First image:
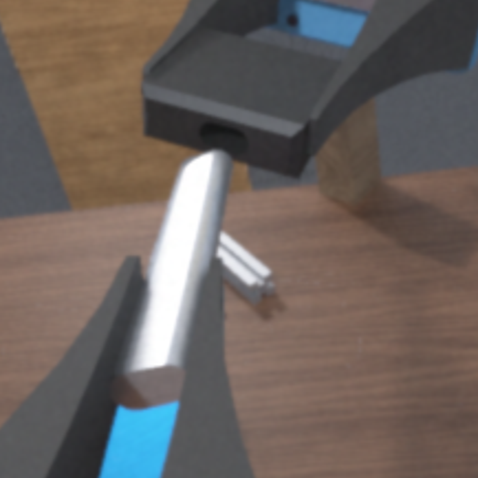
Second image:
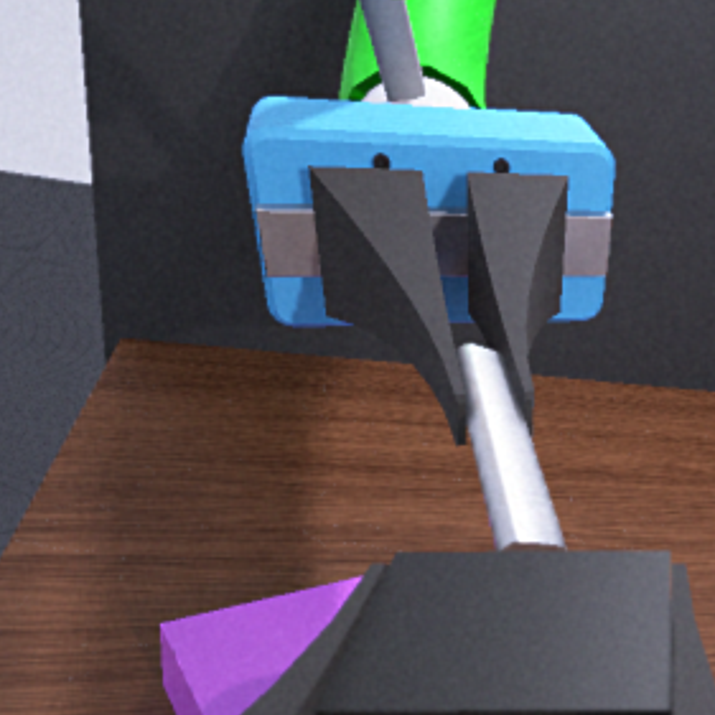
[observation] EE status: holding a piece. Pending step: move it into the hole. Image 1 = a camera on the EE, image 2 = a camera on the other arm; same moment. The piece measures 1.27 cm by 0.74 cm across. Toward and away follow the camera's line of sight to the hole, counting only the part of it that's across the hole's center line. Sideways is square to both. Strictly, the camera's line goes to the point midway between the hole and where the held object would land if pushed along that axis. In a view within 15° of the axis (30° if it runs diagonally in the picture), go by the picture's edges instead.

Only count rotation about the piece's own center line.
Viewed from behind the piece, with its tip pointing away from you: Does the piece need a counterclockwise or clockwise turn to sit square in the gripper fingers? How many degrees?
clockwise, 19°
